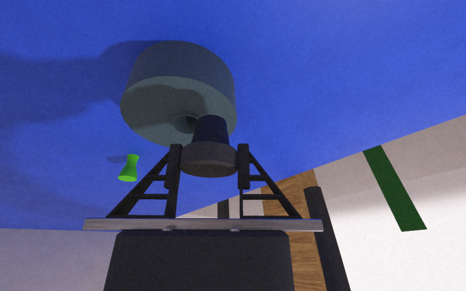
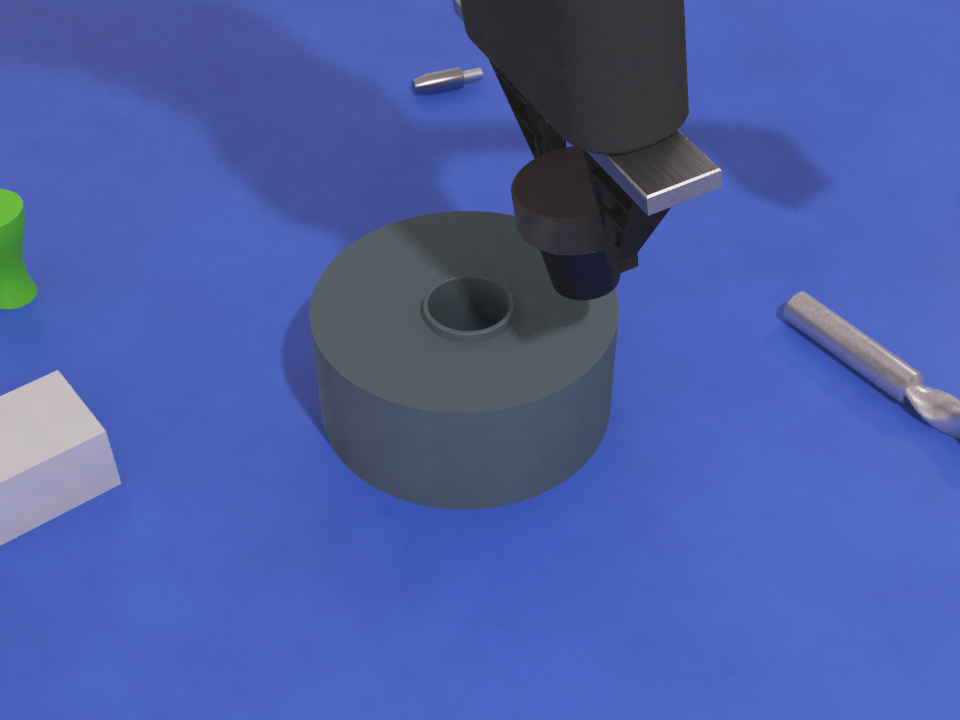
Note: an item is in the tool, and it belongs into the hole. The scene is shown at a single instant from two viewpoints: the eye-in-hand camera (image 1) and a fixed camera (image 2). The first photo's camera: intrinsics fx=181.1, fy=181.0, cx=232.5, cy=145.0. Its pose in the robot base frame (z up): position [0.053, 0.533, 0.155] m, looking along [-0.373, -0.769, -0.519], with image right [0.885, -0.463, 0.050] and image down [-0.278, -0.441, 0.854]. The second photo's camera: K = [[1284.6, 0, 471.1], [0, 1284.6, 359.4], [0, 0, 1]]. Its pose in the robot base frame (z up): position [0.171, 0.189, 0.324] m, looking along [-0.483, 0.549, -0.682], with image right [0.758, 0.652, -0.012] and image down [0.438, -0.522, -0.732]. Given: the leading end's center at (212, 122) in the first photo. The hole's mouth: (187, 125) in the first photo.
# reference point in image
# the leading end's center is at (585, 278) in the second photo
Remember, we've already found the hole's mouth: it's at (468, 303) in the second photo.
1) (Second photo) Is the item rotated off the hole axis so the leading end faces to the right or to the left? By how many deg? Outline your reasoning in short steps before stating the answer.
Leading end at (585, 278)
30 mm back along its center line: (576, 199)
If it were straight, that would be at (590, 199)
The difference has a component of 14.2 px to the left
At about 3.41 px/mm, that's 14.2 / 3.41 = 4.2 mm
Its tail end leans asin(4.2 / 30) = 8° that way, so its leading end points to the right
=> Right, 8°

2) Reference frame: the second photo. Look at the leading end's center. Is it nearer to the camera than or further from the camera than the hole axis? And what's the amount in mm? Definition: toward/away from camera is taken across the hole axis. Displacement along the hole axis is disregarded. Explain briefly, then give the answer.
The second photo: leading end at (585, 278), hole at (468, 303)
The first photo: leading end at (212, 122), hole at (187, 125)
Let g be the gap along the axis, d the offset away from the second photo's camera, and s the offset to the right in the second photo
s ≈ 37.2 mm
In the second photo it looks 7.3 mm out along the axis: 0.76 g + 0.65 d - 0.04 s = 7.3
In the first photo it looks 17.1 mm across the axis (right is positive): -0.99 d + 0.15 s = 17.1
Solving: g = 21.5 mm, d = -11.6 mm
=> Nearer, 11.6 mm
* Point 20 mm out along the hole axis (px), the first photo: (185, 143)
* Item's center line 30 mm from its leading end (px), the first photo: (209, 161)
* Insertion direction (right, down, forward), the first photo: [-0.05, -0.85, 0.52]
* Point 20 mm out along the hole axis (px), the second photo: (467, 255)
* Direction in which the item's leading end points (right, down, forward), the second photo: [0.15, 0.73, 0.67]
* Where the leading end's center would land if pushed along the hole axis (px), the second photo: (582, 329)
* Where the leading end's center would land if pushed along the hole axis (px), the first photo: (212, 101)

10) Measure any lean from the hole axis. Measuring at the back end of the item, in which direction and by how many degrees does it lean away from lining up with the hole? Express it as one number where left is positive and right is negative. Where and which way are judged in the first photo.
+2°

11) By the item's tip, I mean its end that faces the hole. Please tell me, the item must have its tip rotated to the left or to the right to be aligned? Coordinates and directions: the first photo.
To the left.
